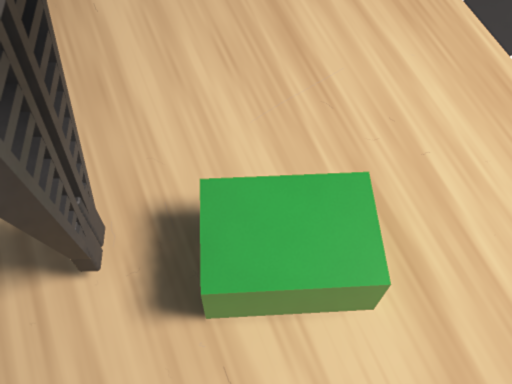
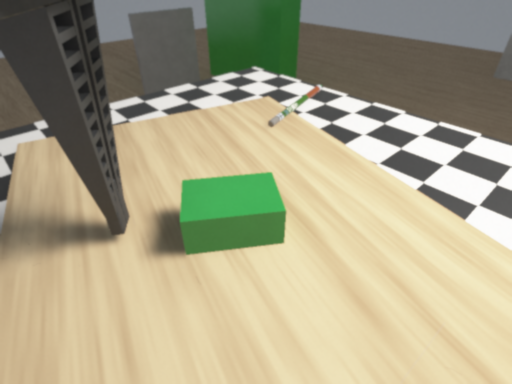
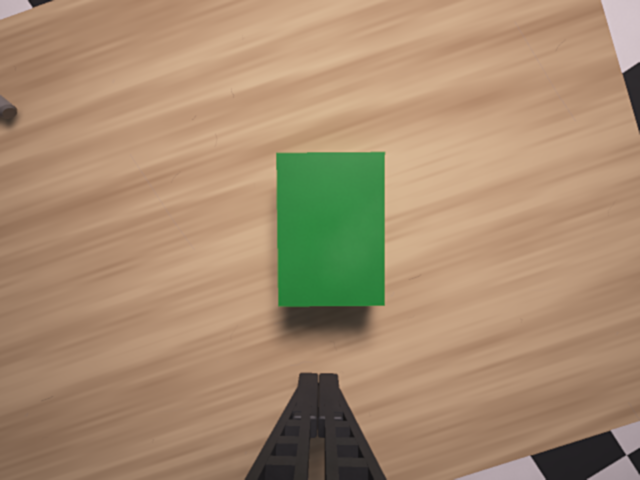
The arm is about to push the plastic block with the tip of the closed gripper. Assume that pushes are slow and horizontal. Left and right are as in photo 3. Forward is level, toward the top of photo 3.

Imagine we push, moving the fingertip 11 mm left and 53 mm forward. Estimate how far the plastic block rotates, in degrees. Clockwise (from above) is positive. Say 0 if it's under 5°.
11
